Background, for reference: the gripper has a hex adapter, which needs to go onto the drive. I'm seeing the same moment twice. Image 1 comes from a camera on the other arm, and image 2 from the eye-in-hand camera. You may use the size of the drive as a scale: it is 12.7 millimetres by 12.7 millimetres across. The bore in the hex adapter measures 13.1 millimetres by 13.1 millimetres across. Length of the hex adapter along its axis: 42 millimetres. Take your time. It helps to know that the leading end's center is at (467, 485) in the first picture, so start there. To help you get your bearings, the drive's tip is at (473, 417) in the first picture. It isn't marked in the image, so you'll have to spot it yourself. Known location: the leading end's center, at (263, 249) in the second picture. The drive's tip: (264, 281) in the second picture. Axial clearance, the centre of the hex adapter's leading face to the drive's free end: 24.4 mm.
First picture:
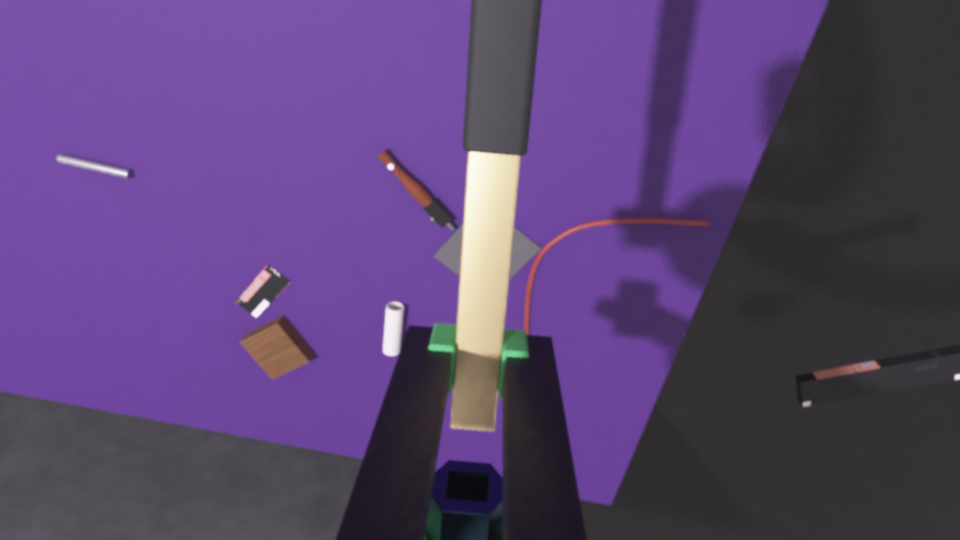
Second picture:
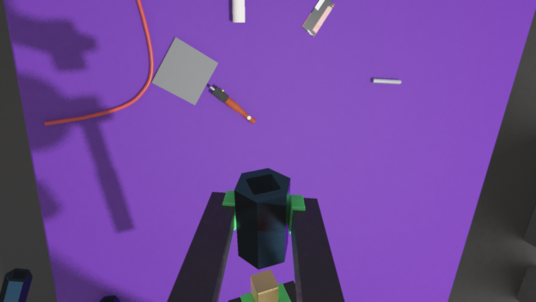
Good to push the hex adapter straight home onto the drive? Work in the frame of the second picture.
Yes. It's lined up and straight, so guide it straight on.
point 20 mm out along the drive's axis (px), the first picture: (468, 473)
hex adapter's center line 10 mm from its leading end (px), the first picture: (465, 512)
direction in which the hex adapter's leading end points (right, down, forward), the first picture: [0.07, -0.94, -0.33]
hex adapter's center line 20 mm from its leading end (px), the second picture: (263, 220)
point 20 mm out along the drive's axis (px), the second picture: (263, 255)
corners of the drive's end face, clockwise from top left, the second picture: (250, 275), (270, 269), (278, 286), (256, 293)
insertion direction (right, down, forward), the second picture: [0.00, 0.87, 0.50]
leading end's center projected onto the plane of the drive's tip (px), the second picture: (264, 280)
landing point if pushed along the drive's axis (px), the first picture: (473, 416)
